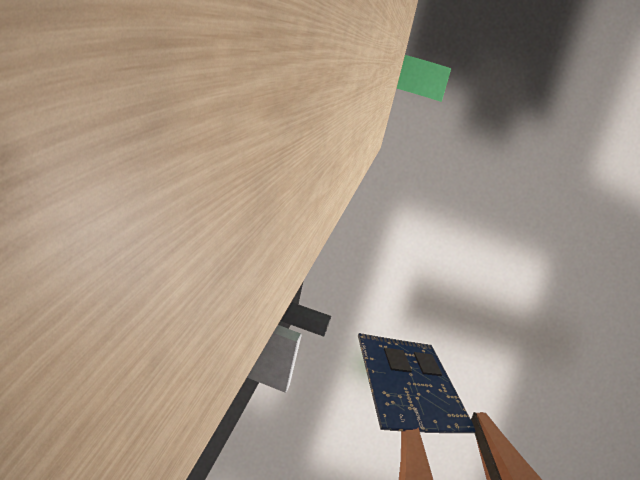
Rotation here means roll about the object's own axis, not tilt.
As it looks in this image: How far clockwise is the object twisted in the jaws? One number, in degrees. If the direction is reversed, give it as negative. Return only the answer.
+12
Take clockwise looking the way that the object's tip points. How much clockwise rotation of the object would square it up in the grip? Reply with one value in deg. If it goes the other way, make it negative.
-12
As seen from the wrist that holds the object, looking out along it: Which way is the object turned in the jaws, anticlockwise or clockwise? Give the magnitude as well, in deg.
12° clockwise
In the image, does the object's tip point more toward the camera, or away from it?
Away
